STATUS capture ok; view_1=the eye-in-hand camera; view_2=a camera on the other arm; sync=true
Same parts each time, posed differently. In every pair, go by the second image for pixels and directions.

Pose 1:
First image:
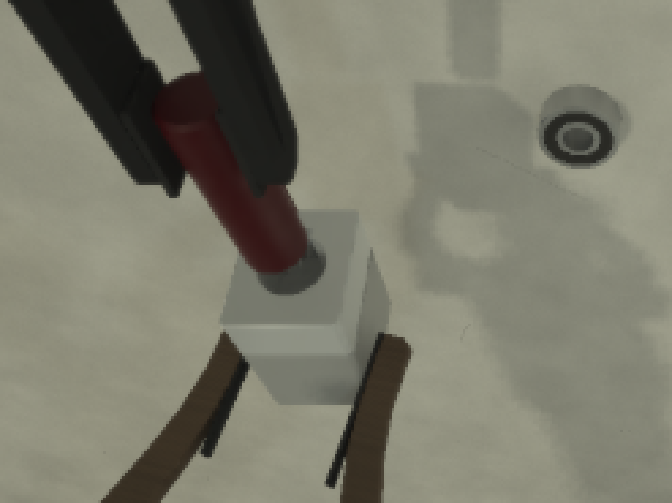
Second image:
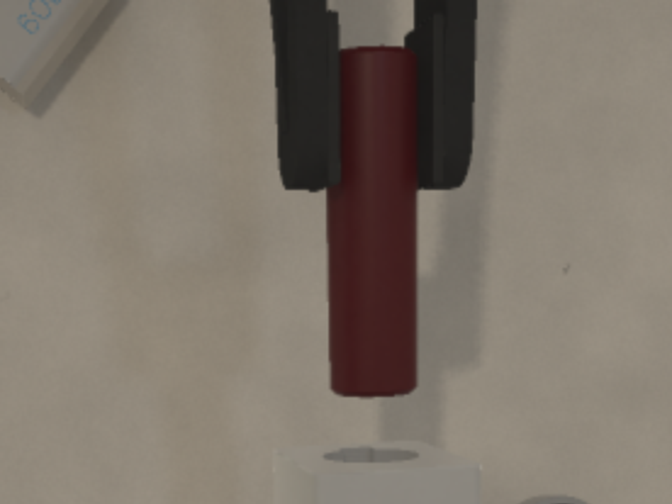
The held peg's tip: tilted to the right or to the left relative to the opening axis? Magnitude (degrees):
0°
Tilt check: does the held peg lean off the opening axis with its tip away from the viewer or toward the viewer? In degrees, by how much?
2° away
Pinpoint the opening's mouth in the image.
(371, 455)
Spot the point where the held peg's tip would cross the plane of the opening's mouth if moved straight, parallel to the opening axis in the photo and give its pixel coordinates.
(374, 457)

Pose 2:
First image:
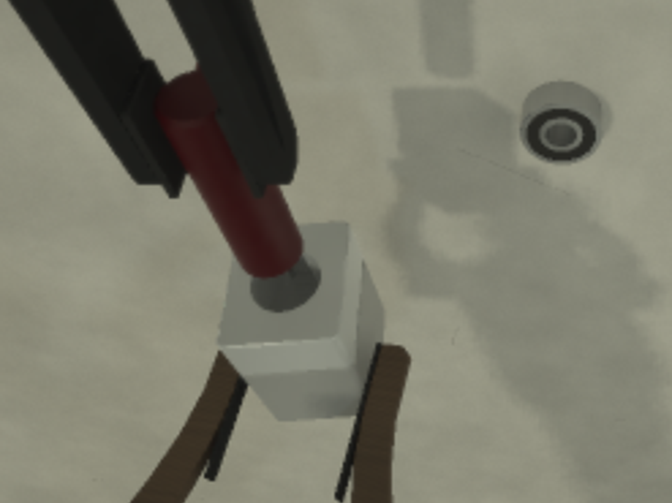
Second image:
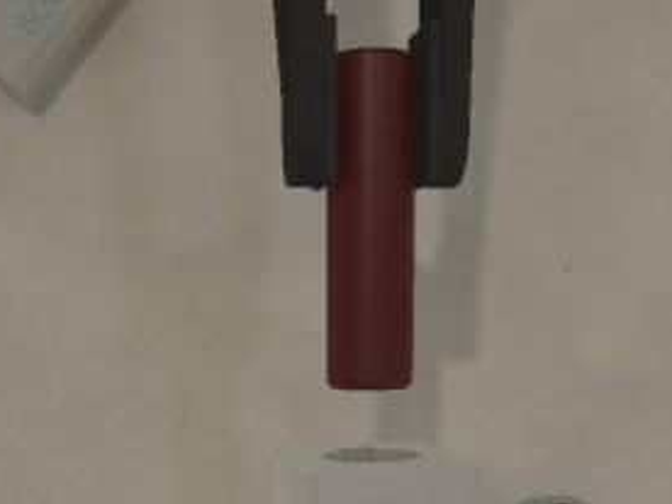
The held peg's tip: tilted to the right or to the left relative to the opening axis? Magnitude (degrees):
1° left
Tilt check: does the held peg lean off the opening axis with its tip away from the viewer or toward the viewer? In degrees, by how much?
2° toward
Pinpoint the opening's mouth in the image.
(371, 455)
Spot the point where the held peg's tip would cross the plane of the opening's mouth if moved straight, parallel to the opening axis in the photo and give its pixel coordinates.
(370, 454)

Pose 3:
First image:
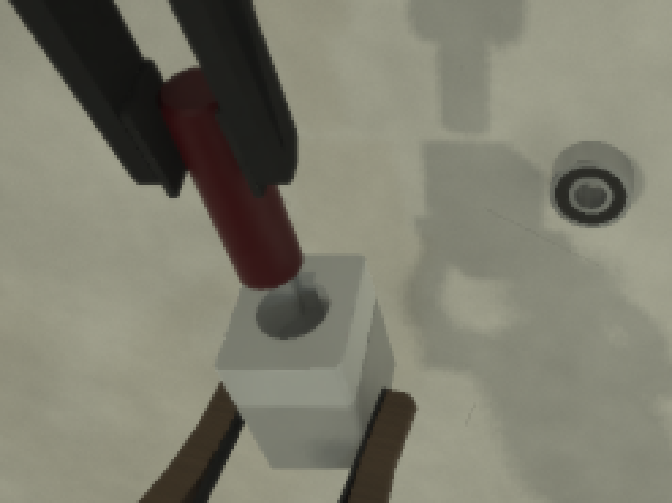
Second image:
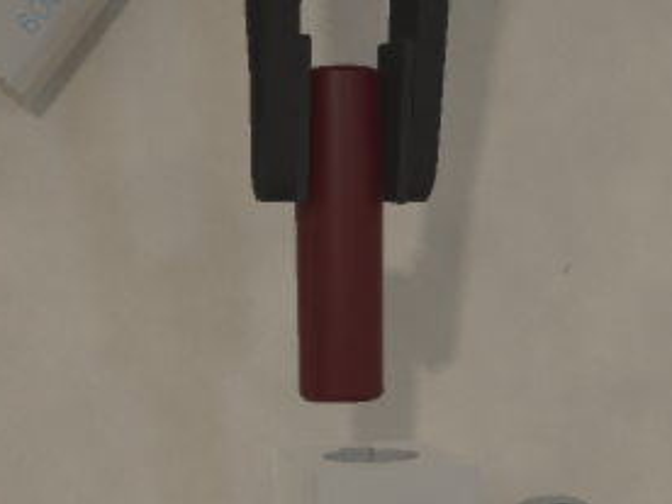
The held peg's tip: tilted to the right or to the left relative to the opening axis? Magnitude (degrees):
0°
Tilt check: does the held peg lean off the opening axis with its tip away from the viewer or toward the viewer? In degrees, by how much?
0°
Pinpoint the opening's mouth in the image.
(371, 455)
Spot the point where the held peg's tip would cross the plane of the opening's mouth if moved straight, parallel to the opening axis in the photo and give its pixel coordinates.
(342, 453)

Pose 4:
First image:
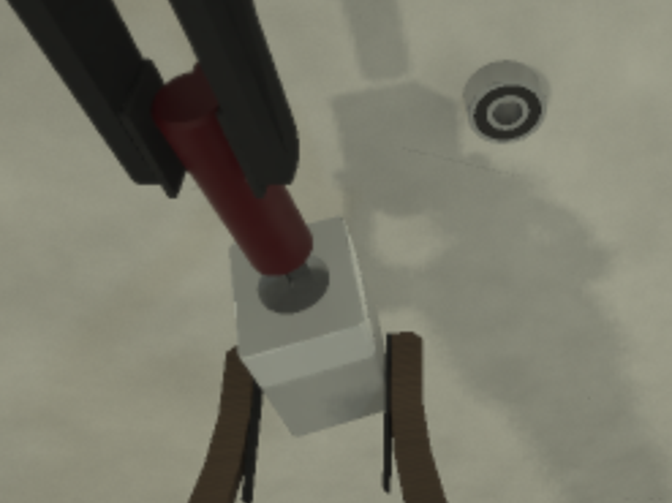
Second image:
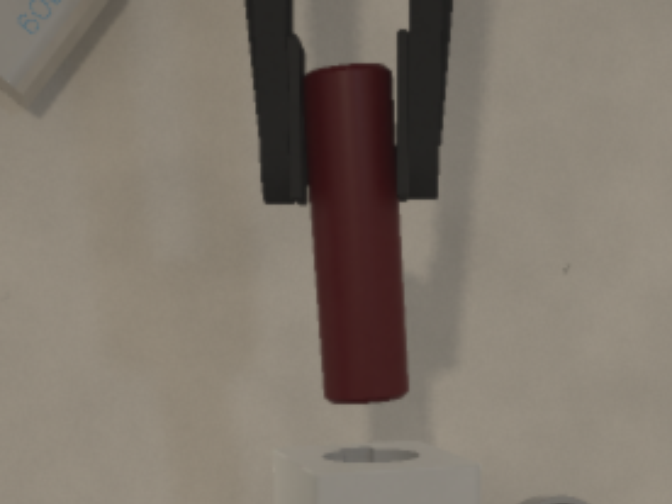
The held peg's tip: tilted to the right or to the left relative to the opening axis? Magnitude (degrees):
3° right
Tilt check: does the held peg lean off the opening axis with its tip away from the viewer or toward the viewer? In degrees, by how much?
1° away
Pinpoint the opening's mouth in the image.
(371, 455)
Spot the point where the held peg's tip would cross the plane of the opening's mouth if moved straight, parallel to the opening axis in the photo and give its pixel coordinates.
(367, 453)

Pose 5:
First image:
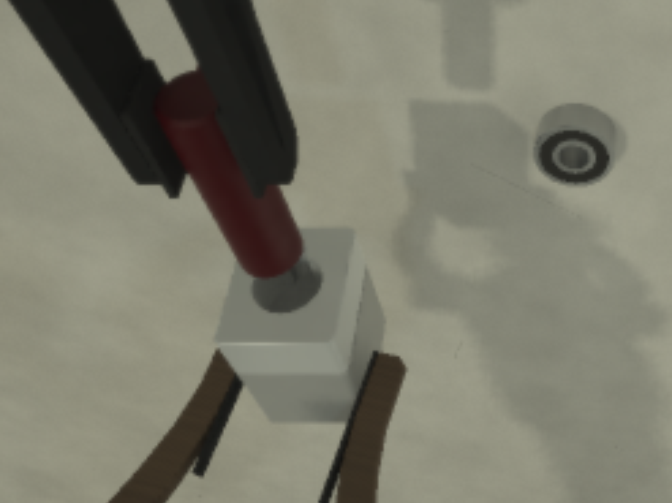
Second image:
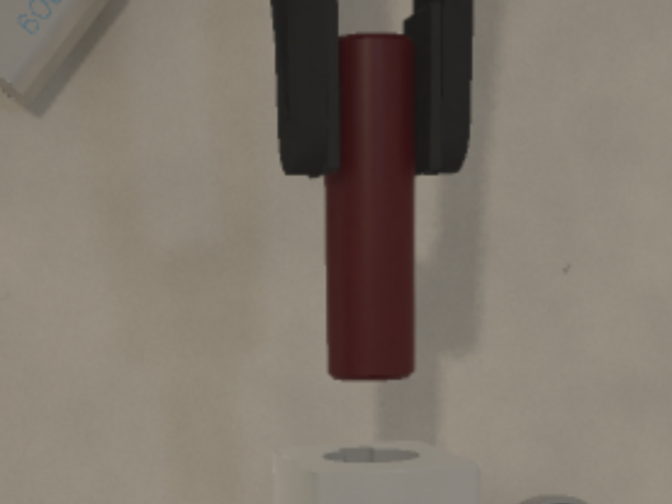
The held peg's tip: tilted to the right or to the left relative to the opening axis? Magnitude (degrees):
0°
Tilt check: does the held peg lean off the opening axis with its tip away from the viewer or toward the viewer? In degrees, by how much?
0°
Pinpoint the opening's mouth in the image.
(371, 455)
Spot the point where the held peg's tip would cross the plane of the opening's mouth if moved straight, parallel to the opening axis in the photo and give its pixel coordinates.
(371, 455)

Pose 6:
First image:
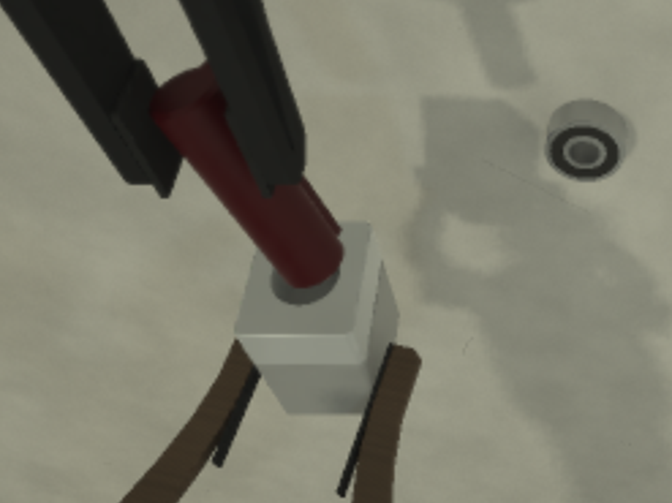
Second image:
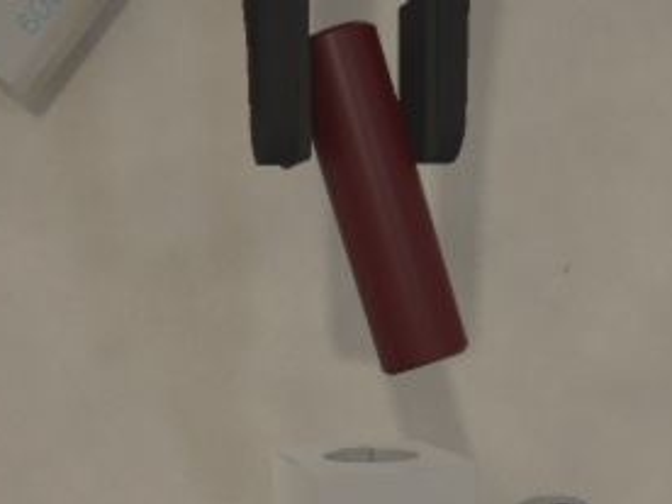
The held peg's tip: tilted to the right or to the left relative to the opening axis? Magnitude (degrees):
17° right
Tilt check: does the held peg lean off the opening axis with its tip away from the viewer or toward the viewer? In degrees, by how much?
2° toward
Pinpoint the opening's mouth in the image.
(371, 455)
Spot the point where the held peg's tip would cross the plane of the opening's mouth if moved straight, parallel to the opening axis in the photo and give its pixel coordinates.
(426, 458)
